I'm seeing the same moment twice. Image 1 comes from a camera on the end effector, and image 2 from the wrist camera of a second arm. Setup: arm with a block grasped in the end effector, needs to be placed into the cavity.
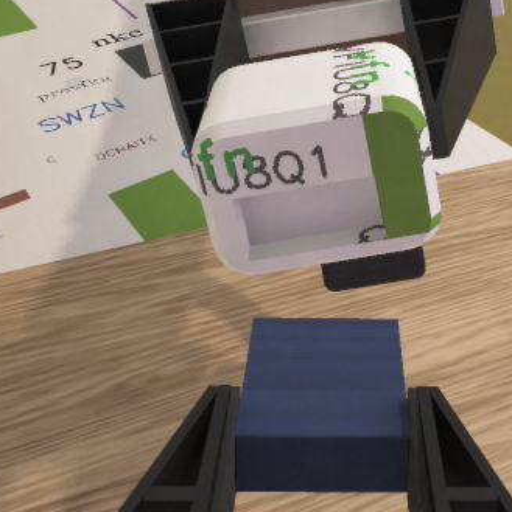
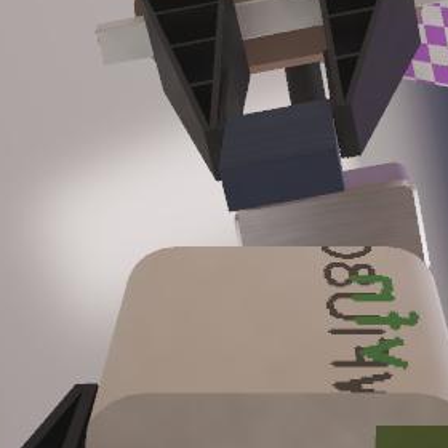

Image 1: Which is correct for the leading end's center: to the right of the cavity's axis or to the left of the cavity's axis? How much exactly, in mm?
Right, 3 mm
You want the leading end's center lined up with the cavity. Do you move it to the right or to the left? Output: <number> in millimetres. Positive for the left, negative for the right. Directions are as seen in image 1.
3
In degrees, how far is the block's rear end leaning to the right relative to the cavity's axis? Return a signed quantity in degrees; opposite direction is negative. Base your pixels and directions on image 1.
-1
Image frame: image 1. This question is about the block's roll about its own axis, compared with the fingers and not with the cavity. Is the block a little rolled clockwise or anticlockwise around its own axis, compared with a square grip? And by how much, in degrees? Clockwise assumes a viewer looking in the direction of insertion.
0°
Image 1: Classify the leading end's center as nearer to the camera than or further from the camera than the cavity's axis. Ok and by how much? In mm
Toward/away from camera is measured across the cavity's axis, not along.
Further, 2 mm
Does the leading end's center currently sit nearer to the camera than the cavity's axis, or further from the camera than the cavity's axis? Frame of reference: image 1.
Further
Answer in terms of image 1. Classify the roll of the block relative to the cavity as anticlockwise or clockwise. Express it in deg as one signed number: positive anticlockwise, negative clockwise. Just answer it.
-11
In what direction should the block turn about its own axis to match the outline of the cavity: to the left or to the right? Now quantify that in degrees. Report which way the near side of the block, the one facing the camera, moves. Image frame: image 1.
Left, 11°
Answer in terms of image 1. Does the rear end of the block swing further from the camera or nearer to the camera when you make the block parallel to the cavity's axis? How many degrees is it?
Further, 2°
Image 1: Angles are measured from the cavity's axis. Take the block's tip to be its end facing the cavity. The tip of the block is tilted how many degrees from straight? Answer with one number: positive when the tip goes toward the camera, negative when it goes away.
-2°
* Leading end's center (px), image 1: (325, 342)
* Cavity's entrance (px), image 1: (310, 219)
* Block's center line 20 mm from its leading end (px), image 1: (322, 458)
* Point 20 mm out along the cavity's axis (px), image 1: (307, 295)
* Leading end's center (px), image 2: (282, 181)
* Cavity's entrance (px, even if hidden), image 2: (264, 304)
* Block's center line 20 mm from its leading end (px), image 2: (281, 128)
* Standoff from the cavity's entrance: 28 mm
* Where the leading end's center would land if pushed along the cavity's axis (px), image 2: (282, 291)
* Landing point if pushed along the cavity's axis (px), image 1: (326, 227)
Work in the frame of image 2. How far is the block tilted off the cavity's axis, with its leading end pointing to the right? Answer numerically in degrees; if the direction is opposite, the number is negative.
0
